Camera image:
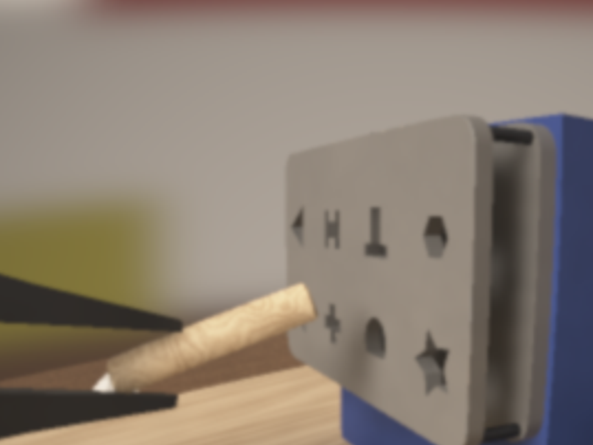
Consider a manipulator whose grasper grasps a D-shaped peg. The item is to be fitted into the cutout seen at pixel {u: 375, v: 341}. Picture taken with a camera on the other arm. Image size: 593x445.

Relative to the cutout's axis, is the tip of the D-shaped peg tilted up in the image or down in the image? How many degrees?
15 deg up
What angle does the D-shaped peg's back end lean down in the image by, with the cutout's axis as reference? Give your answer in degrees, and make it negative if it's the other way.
15
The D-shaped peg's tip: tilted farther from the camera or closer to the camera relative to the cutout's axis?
closer
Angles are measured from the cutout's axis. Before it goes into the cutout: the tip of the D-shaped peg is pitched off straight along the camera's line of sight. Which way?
Toward the lens
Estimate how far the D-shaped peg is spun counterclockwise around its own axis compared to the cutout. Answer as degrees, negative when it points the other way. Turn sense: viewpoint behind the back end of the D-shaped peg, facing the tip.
7
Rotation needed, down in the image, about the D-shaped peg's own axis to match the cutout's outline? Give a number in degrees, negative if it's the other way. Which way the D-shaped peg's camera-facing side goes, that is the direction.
7
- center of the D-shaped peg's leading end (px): [312, 304]
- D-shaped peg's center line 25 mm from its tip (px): [248, 328]
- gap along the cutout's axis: 24.9 mm
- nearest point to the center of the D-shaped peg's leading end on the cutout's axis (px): [314, 347]
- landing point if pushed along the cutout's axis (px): [373, 300]
